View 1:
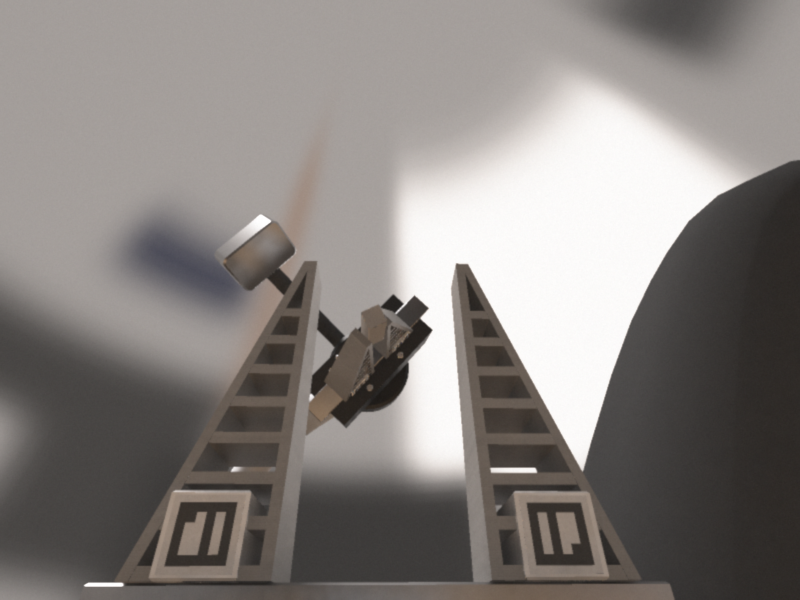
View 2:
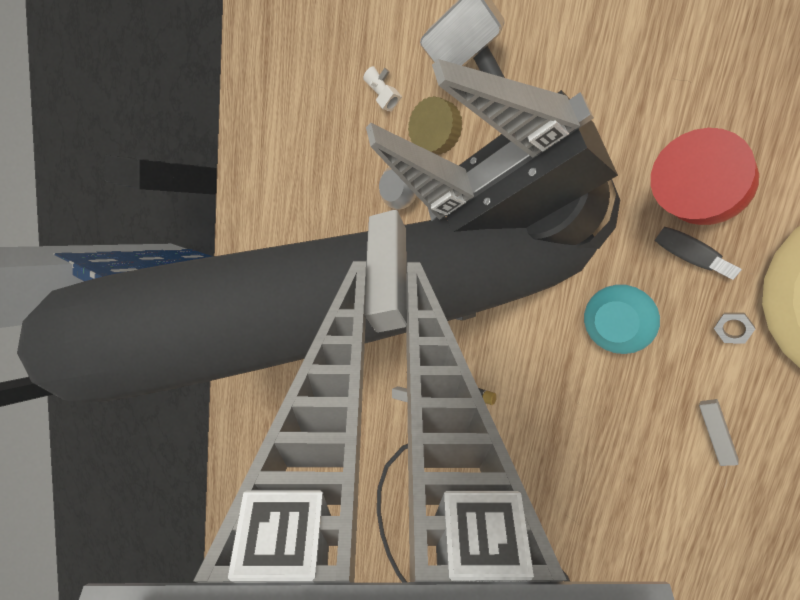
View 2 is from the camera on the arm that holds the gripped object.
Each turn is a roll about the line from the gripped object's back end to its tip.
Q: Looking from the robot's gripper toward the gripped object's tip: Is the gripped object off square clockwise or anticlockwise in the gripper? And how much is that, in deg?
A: 21 degrees anticlockwise
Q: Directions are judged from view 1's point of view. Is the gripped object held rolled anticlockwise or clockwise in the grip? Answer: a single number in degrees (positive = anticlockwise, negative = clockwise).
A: -21
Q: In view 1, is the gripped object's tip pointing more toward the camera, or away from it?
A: toward
